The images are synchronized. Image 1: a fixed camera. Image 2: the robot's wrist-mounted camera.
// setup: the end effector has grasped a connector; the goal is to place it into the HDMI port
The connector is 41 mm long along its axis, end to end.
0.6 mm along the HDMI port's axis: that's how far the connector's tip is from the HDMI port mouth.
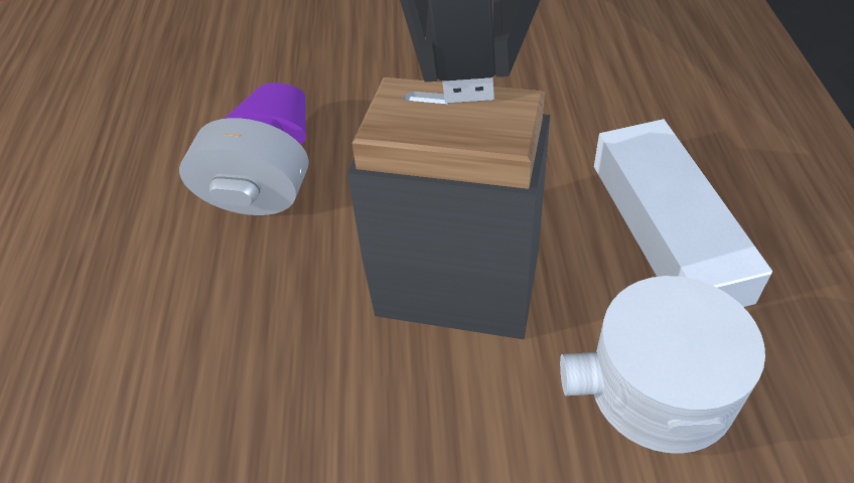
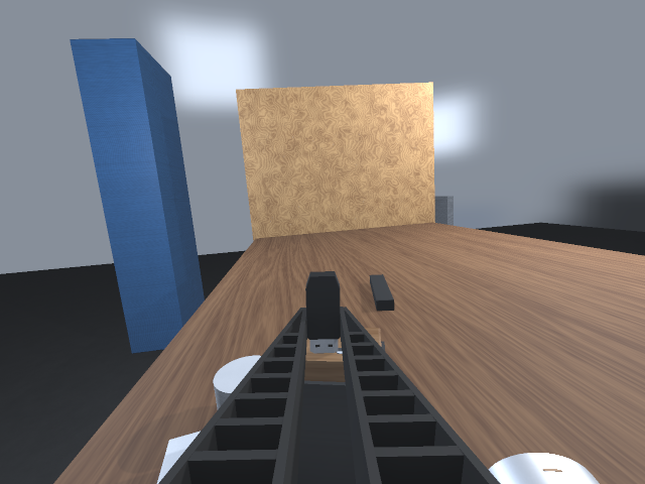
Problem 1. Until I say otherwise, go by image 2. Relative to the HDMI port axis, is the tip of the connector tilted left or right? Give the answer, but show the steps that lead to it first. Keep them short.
Tip at (324, 350)
30 mm back along its center line: (323, 294)
If it were straight, that would be at (318, 295)
The difference has a component of 4.4 px right
At about 2.1 px/mm, that's 4.4 / 2.1 = 2.1 mm
Its tail end leans asin(2.1 / 30) = 4° that way, so its tip points left
Final answer: Left

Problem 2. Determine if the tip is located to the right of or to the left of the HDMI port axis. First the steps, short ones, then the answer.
Tip at (324, 350), HDMI port at (348, 351)
Gap along the axis ≈ 0.6 mm
Pushed straight in, it lands at (324, 351)
Its miss has a component of 24.1 px left
Scale that way ≈ 2.0 px/mm
Offset = 24.1 / 2.0 = 12.0 mm
Final answer: Left

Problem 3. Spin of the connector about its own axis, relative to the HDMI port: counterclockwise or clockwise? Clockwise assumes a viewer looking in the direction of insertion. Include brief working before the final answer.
Across its tip, its midline runs from (310, 351) to (338, 350)
Matched to the HDMI port, that would run from (310, 349) to (338, 351)
So it's rolled about 10° counterclockwise
Final answer: Counterclockwise

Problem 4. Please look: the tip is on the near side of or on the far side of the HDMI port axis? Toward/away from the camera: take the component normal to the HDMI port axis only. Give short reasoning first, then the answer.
Image 2: tip at (324, 350), HDMI port at (348, 351)
Image 1: tip at (469, 97), HDMI port at (428, 97)
Let g be the gap along the axis, d the offset away from image 2's camera, and s the offset to the right in image 2
s ≈ -12.0 mm
In image 2 it looks 0.8 mm out along the axis: 0.82 g + 0.57 d + 0.03 s = 0.8
In image 1 it looks -0.8 mm out along the axis: 0.82 g - 0.57 d + 0.05 s = -0.8
Solving: g = 0.6 mm, d = 1.2 mm
Final answer: Far side
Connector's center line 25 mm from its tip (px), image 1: (462, 18)
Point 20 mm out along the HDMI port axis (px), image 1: (424, 35)
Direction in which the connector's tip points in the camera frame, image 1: [0.13, 0.69, 0.72]
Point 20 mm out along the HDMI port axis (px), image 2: (345, 314)
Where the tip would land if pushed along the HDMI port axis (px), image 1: (469, 99)
